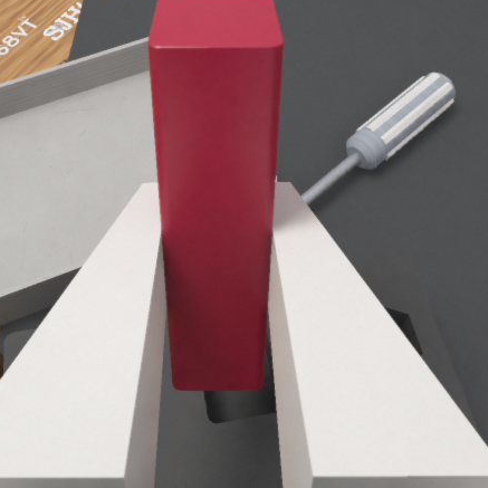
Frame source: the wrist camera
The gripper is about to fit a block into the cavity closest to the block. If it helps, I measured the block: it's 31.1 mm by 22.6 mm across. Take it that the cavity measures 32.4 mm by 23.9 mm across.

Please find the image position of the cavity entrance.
[237, 366]
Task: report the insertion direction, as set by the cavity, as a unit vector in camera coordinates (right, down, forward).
[0.05, 0.55, 0.83]
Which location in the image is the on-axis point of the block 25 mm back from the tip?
[217, 271]
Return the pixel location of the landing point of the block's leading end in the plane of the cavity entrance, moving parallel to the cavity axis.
[223, 384]
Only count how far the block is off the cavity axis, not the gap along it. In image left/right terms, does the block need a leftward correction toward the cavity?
No
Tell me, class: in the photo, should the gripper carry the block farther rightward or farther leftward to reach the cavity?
It should carry it farther rightward.
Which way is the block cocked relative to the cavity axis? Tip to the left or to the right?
left
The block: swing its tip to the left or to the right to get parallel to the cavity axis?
right
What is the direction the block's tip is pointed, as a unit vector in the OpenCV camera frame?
[0.01, 0.82, 0.57]
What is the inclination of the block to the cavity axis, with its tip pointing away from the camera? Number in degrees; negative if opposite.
-21
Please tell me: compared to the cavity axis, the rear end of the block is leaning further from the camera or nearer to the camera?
further
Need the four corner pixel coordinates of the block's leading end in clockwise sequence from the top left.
[177, 300], [256, 300], [264, 390], [171, 391]
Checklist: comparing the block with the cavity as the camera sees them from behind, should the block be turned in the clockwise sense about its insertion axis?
No
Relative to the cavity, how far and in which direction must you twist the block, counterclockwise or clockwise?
Twist it 9° counterclockwise.
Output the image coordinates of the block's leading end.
[217, 342]
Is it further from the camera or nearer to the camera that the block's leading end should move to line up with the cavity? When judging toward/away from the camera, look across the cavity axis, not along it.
further
